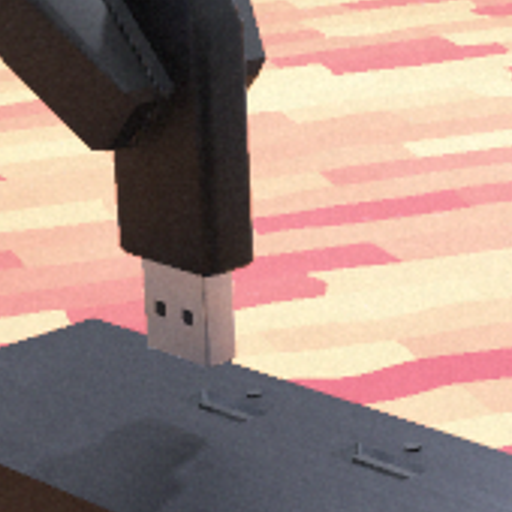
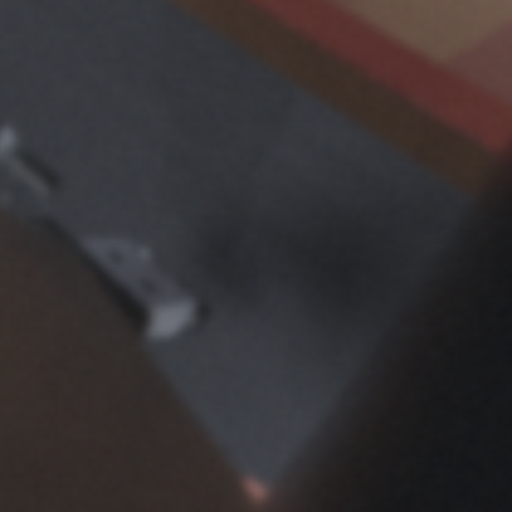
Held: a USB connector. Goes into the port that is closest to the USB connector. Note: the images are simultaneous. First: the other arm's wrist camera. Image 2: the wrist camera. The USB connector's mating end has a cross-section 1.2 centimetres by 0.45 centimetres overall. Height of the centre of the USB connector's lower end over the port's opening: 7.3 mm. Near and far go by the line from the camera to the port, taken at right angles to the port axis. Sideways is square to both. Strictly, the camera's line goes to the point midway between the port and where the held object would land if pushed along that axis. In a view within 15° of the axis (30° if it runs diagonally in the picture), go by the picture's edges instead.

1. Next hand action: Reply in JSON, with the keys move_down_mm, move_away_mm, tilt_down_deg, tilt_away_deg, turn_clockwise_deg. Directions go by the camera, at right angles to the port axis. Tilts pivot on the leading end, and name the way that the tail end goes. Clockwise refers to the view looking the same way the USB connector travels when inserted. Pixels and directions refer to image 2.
{"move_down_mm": 1.3, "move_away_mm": 3.2, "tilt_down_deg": 0, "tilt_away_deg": 0, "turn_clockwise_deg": -1}
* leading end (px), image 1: (191, 353)
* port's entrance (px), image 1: (222, 406)
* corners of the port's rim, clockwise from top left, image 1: (175, 400), (204, 390), (270, 412), (240, 423)
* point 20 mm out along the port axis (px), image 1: (214, 247)
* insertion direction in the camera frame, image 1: [0.09, 0.90, 0.43]
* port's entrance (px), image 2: (166, 294)
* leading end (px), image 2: (152, 284)
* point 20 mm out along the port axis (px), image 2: (57, 304)
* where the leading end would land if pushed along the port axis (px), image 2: (188, 281)
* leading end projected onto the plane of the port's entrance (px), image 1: (194, 410)

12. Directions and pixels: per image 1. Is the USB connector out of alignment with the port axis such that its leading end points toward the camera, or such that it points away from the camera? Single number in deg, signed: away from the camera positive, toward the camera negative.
0.0

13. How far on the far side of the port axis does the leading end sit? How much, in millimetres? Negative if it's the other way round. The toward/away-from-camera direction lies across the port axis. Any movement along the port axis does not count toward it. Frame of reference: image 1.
-0.8
